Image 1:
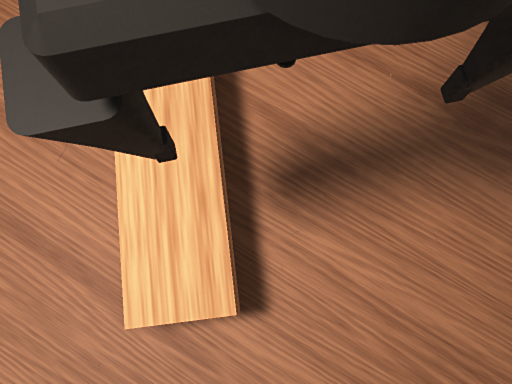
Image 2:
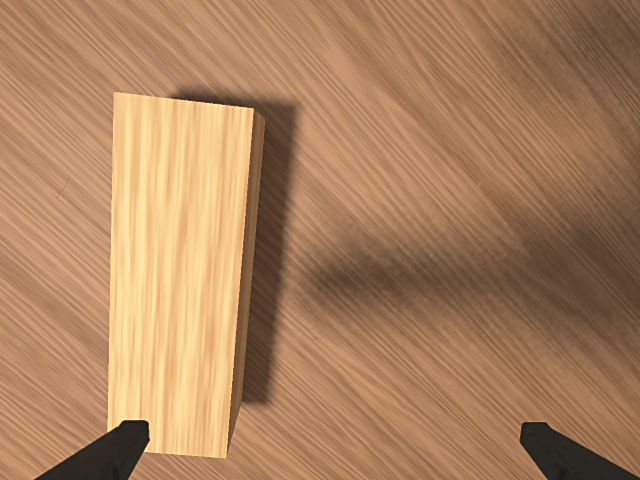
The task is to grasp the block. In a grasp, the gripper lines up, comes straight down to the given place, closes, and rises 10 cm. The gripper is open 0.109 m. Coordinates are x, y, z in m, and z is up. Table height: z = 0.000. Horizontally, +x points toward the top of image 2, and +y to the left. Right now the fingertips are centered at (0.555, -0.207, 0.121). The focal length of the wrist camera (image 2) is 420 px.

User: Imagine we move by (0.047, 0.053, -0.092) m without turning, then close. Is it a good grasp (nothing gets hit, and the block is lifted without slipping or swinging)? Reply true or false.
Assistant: true
